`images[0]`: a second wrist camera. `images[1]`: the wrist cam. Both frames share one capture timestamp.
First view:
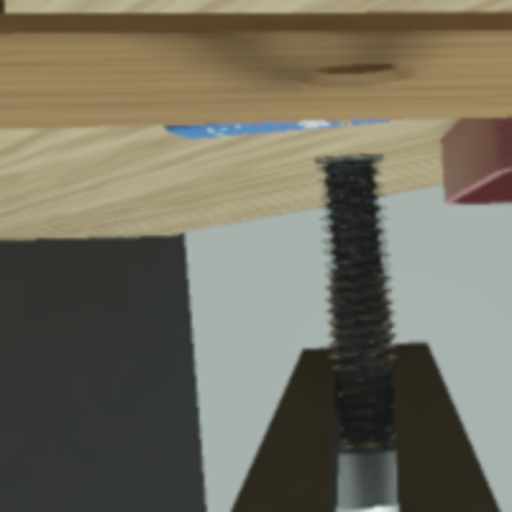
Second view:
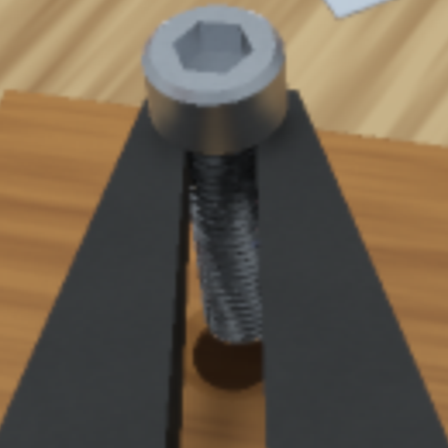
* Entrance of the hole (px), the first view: (356, 76)
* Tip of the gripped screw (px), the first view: (349, 156)
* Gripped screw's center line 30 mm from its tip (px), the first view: (368, 426)
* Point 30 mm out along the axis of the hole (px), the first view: (374, 350)
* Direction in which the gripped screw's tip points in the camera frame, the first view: [-0.07, -0.98, -0.18]
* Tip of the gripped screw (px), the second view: (241, 315)
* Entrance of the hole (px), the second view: (233, 348)
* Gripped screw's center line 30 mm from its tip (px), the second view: (220, 118)
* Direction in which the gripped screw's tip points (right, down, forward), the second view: [0.05, 0.67, 0.74]
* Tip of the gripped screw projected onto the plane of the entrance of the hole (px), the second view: (246, 357)
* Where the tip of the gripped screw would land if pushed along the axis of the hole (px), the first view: (343, 74)
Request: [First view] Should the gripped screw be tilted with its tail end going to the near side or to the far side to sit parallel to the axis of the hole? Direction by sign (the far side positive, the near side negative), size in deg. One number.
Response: -4
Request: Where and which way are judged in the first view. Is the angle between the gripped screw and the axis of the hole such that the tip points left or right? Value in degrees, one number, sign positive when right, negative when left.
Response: 0
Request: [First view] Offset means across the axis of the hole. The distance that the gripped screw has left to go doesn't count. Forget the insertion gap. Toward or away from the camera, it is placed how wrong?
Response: Too much toward the camera
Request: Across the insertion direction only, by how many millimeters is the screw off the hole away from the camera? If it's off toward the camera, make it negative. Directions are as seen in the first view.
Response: -1 mm
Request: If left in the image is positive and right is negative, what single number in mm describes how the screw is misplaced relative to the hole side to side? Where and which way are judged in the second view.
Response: -1 mm
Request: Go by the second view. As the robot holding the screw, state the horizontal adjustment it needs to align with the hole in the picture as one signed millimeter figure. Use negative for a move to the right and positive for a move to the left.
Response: +1 mm
